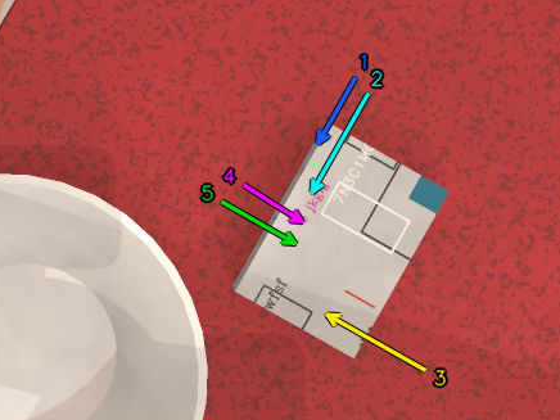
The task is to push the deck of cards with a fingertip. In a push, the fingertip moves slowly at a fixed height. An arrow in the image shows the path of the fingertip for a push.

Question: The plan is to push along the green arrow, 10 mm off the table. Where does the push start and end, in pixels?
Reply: From (222, 202) to (294, 243)

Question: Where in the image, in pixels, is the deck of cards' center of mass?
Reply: (337, 240)

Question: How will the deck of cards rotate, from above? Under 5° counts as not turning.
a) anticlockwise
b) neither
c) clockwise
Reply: a
